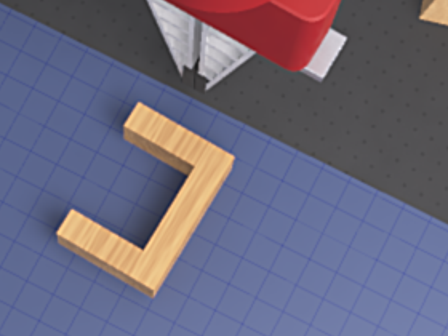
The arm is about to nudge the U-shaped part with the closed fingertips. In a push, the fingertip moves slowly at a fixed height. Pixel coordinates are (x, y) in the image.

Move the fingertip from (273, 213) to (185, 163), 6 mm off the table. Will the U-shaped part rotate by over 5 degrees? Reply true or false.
true
